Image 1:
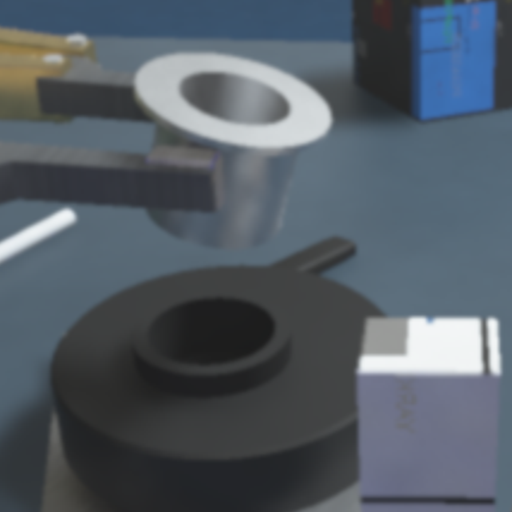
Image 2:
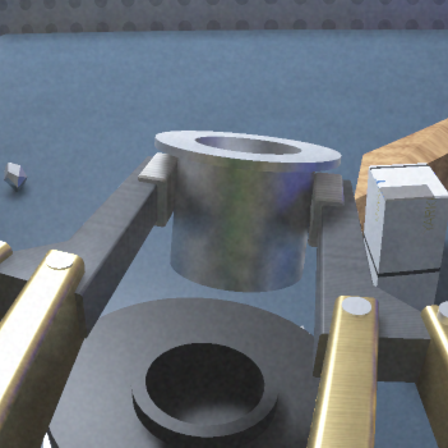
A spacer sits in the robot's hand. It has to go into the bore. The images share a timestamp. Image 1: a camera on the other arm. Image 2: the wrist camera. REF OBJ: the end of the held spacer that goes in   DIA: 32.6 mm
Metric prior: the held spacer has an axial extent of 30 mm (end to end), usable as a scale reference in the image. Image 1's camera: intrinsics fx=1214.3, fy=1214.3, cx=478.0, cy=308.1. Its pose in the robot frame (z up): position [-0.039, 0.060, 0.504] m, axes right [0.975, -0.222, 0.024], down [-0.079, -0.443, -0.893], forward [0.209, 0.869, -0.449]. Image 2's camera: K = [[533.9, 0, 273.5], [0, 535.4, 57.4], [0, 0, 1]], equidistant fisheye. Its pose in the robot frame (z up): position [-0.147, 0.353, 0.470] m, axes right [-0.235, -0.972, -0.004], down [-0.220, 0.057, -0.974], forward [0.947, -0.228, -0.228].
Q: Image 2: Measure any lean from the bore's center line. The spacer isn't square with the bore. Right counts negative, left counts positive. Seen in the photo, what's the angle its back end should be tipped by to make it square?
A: 2°
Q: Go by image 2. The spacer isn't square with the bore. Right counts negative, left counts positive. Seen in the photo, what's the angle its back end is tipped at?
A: -2°
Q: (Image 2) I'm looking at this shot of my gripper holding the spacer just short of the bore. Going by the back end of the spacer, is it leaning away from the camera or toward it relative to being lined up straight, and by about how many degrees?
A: Away from the camera, 14°
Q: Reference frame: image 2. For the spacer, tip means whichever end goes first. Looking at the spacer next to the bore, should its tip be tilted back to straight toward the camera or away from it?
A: Its tip should be tilted back away from the camera.
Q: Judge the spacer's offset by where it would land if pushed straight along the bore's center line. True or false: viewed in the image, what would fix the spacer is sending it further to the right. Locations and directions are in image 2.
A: False
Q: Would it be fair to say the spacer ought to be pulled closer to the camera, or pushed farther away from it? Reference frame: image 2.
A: pulled
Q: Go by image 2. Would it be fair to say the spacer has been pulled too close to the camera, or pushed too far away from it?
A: pushed
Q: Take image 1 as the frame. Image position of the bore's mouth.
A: (212, 329)
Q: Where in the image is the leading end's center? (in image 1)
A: (213, 211)
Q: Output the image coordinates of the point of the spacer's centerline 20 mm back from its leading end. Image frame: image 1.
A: (227, 138)
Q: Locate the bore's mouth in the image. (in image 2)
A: (205, 381)
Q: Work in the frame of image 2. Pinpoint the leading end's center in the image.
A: (236, 265)
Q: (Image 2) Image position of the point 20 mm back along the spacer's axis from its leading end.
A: (244, 187)
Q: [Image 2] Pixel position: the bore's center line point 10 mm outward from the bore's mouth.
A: (205, 356)
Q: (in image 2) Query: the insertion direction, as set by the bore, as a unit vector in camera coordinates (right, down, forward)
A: [-0.08, 0.97, 0.21]
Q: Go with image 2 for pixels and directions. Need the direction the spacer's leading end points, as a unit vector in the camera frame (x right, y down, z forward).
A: [-0.10, 0.99, -0.03]
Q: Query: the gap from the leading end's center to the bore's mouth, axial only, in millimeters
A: 38.3 mm
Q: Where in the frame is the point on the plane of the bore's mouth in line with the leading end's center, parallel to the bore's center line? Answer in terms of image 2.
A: (229, 372)
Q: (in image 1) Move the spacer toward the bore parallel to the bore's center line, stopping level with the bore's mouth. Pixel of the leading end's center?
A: (223, 344)
